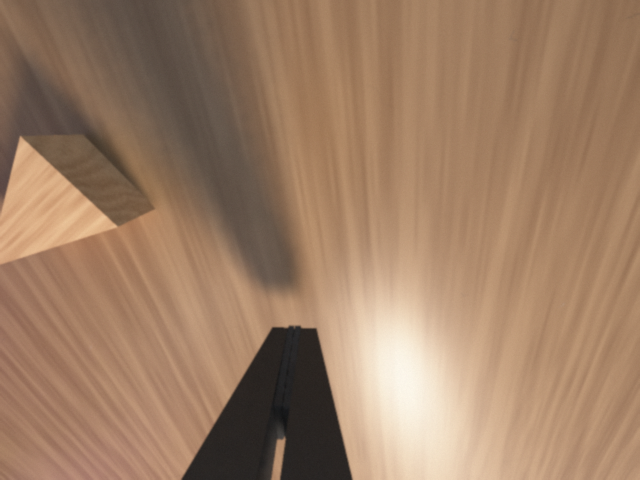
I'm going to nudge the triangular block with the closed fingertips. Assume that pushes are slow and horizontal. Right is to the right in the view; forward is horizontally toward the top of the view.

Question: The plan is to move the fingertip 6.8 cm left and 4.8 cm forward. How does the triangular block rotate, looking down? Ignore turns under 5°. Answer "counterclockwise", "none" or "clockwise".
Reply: counterclockwise
